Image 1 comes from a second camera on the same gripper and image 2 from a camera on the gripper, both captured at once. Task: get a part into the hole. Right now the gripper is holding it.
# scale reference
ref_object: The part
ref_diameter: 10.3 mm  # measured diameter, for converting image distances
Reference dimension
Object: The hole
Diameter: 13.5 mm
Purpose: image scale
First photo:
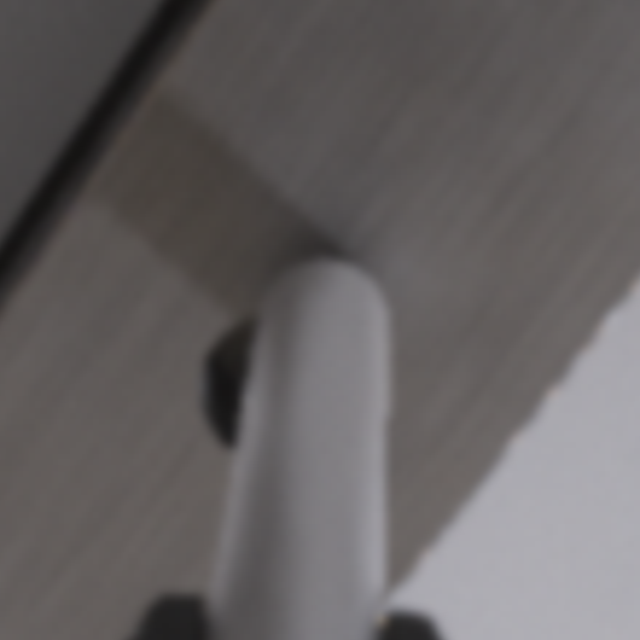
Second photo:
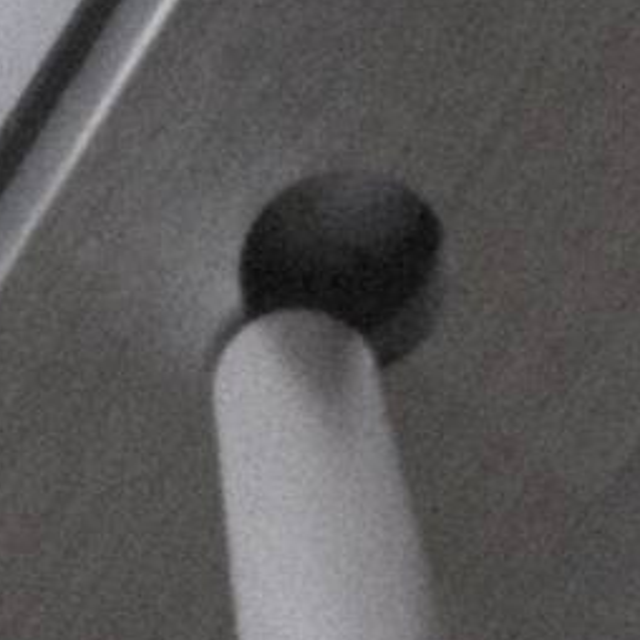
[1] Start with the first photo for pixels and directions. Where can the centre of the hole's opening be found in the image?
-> (280,391)
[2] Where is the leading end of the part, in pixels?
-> (323,321)
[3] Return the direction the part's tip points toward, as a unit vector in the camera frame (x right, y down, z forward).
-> [0.02, -0.37, 0.93]
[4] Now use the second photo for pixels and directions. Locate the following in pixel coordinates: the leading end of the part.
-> (296,388)
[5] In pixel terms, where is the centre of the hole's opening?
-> (345,273)
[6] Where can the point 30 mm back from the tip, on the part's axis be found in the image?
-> (339,625)
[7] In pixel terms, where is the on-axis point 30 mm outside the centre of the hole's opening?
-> (395,461)
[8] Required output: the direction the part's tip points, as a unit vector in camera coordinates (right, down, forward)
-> [-0.01, -0.25, 0.97]
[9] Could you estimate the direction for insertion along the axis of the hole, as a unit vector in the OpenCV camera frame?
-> [0.00, -0.21, 0.98]
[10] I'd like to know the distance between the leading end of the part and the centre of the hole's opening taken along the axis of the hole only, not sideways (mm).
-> 1.9 mm
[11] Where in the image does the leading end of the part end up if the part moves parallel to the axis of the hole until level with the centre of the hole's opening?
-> (294,377)
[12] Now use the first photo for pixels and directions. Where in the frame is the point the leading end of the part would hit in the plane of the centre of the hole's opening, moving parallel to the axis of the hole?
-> (323,314)
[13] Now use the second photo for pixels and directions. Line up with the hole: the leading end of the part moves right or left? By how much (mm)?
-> Right, 4.5 mm
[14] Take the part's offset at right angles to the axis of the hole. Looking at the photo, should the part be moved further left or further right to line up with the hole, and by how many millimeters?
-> Further right, 4.5 mm
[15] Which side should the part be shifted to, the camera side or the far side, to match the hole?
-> The camera side, 6.0 mm.
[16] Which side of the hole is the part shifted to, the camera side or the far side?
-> The far side, 6.0 mm.
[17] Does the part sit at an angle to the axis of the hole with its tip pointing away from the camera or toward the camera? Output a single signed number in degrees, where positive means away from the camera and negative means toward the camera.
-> -3
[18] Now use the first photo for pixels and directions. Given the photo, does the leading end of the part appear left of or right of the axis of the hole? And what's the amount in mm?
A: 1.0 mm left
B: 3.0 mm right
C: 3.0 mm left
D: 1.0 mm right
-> B
